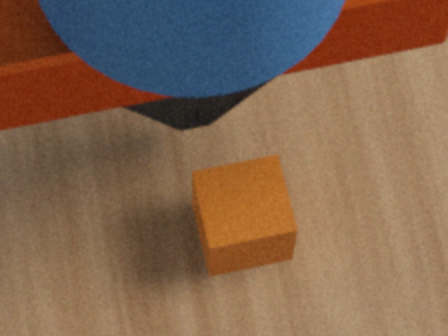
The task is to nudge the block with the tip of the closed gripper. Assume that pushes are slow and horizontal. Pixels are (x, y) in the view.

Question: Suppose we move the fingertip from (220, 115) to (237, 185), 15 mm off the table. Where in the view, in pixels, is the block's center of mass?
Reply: (243, 216)

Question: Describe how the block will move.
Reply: It slides along with almost no turn.
